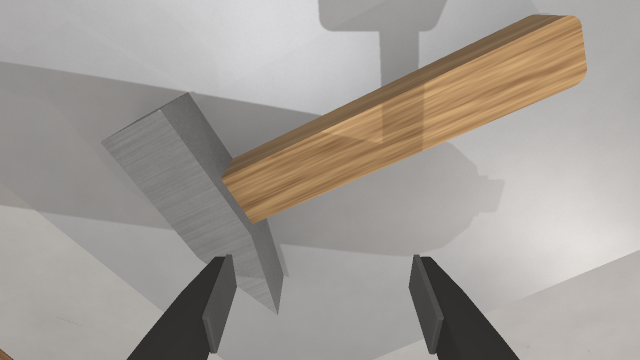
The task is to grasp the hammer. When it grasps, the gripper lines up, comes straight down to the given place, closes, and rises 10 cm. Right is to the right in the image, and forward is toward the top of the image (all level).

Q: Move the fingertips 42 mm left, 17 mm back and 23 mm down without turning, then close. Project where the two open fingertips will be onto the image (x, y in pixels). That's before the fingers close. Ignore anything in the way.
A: (155, 261) and (296, 262)

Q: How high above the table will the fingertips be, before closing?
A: 36 mm

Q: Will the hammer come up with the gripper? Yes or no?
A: No

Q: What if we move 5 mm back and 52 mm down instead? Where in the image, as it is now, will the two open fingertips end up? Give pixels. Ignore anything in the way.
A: (260, 204) and (385, 204)

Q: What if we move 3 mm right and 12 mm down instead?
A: (249, 248) and (411, 248)
